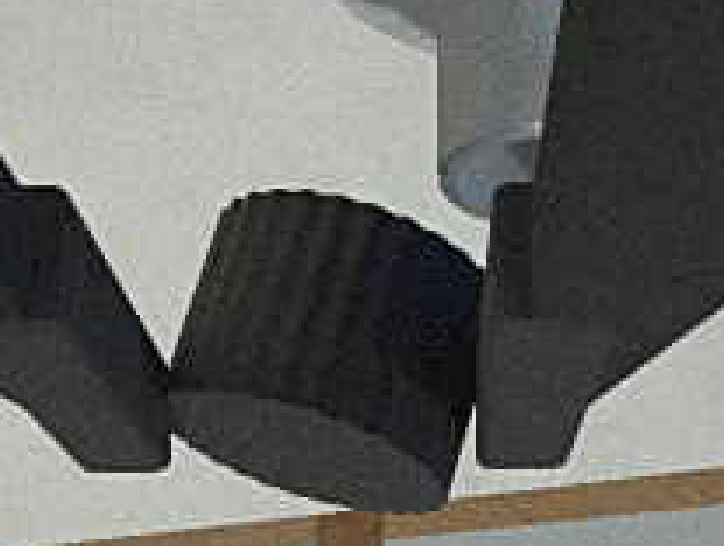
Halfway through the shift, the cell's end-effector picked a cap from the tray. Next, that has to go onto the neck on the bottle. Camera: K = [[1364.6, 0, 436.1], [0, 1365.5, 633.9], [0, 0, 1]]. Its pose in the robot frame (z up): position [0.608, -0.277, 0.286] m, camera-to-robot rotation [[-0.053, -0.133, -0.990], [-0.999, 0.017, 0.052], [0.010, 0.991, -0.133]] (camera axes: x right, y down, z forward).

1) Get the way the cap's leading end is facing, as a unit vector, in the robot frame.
[-0.07, -0.28, -0.96]
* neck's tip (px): (549, 182)
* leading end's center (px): (360, 272)
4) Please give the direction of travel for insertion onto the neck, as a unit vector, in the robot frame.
[0.00, 0.00, -1.00]
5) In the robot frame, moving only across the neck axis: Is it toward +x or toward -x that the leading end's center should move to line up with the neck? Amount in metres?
0.0009 m +x
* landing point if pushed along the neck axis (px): (360, 192)
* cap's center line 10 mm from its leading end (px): (329, 370)
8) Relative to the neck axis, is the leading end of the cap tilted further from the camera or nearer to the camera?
further
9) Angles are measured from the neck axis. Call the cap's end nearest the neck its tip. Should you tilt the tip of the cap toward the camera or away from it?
toward
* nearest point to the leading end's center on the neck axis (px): (551, 262)
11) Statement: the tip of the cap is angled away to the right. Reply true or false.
true
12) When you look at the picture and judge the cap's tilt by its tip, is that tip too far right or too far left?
The tip is too far right.
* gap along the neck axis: 0.0077 m
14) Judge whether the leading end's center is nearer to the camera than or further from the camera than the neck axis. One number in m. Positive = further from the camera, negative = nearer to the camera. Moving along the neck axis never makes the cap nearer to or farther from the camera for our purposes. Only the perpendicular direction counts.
0.0015
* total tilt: 17°
